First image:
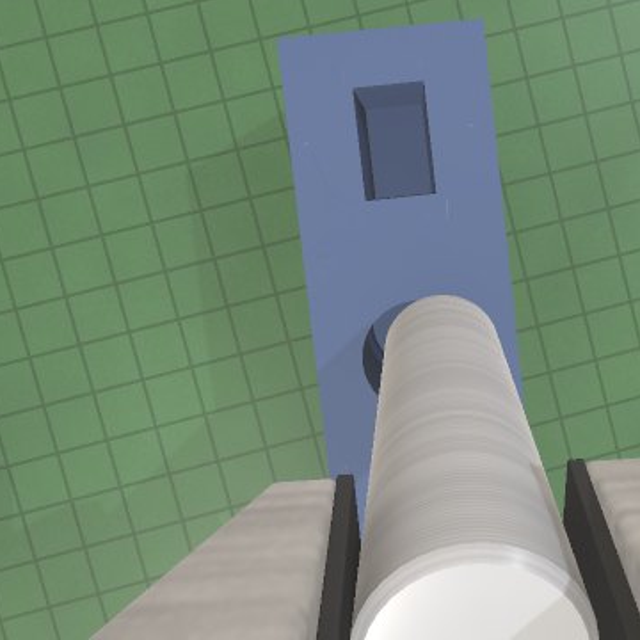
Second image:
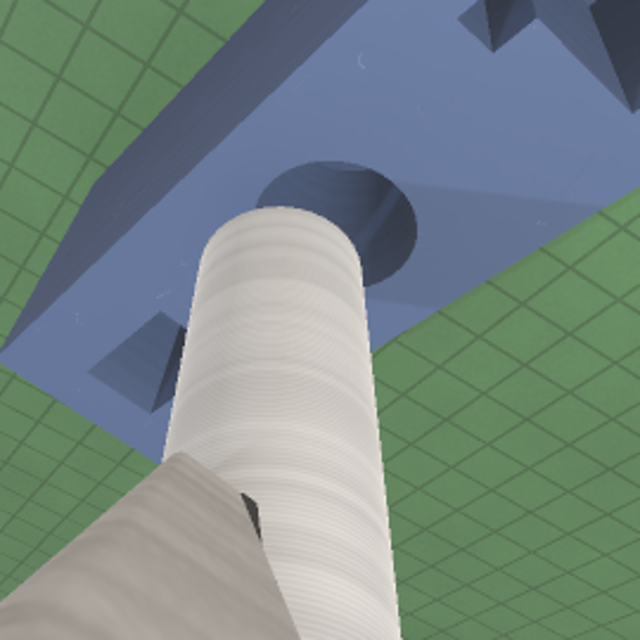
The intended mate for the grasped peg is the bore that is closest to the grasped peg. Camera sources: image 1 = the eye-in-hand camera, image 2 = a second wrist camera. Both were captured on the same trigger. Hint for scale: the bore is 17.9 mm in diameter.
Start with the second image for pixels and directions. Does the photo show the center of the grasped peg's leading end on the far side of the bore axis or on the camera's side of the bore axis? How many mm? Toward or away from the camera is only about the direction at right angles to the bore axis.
Far side, 0.5 mm
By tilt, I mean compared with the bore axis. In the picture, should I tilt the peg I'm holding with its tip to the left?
No
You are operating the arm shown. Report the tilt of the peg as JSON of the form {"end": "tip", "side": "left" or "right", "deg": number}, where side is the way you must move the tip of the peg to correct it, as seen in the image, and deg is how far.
{"end": "tip", "side": "right", "deg": 6}
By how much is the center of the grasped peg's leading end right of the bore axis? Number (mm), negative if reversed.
-4.8
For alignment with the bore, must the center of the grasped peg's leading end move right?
Yes
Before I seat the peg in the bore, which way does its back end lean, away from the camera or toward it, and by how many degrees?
Toward the camera, by 7 degrees.
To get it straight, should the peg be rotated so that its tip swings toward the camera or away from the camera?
Toward the camera
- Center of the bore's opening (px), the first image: (418,356)
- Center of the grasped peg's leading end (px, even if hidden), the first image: (441,347)
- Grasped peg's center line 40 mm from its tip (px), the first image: (463,549)
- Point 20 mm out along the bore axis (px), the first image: (419,400)
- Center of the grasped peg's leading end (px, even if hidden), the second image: (280,271)
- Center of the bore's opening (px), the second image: (333,229)
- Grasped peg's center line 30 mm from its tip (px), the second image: (269,517)
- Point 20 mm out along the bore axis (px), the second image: (314,365)
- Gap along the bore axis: 7.9 mm
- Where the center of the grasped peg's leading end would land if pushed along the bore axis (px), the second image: (289,224)
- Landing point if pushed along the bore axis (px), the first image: (439,334)
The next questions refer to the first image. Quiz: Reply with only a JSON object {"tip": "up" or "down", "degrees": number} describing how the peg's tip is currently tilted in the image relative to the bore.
{"tip": "up", "degrees": 9}
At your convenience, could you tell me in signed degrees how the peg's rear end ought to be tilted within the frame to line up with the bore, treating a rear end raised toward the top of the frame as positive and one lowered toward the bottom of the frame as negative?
+9°
